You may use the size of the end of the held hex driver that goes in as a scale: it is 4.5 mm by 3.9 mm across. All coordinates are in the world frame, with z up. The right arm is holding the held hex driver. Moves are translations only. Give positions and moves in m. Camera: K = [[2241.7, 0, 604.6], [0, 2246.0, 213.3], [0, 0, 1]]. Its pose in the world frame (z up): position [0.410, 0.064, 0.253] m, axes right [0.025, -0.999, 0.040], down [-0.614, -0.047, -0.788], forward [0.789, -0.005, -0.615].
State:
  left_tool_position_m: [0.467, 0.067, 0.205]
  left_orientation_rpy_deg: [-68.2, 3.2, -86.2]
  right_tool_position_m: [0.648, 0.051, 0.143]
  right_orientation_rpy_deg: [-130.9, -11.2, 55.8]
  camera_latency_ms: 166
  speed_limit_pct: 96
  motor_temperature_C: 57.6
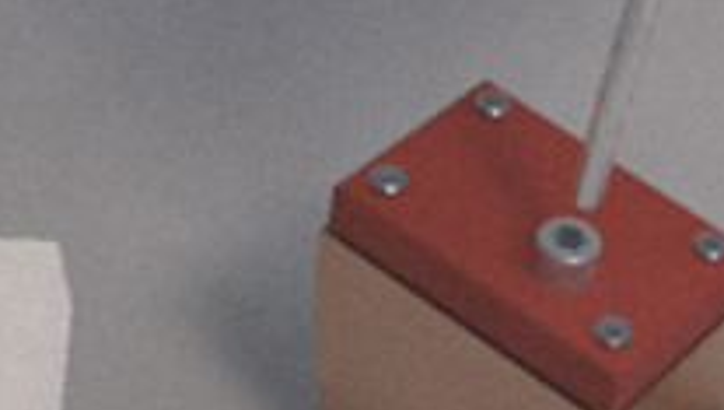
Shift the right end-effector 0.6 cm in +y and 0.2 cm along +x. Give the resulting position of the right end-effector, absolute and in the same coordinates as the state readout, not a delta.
[0.650, 0.057, 0.143]
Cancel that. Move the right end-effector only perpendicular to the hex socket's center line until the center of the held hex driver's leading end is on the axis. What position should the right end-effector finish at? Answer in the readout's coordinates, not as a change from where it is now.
[0.647, 0.052, 0.143]
